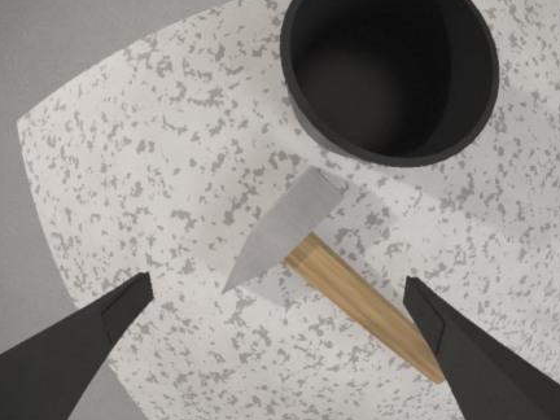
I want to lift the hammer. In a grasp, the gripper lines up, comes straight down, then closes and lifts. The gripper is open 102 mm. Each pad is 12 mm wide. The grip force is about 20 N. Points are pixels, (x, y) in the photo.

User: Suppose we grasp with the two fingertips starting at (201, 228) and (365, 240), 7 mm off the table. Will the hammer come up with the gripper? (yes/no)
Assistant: yes
